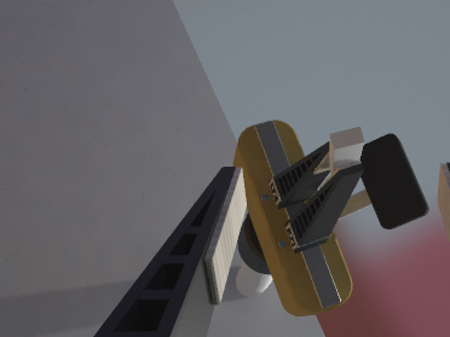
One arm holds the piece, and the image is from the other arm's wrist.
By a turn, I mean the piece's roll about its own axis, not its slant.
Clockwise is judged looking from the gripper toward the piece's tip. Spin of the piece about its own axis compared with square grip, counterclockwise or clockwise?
counterclockwise
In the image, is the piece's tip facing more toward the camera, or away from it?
toward
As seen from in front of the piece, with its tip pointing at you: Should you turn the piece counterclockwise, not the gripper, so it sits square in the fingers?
yes
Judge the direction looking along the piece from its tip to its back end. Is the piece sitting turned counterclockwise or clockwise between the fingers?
clockwise
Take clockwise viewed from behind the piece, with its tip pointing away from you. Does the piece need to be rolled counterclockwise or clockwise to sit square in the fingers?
clockwise
